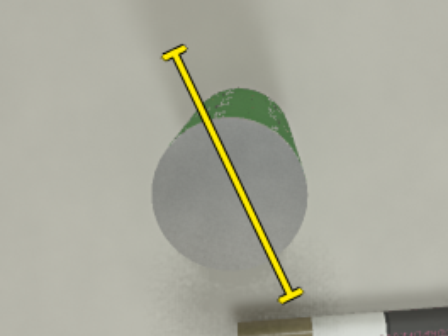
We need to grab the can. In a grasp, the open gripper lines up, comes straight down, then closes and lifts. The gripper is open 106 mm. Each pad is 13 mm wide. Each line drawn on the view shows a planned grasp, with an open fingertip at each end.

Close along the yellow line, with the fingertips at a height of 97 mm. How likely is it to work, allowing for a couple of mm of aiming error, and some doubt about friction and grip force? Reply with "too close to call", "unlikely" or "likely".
likely
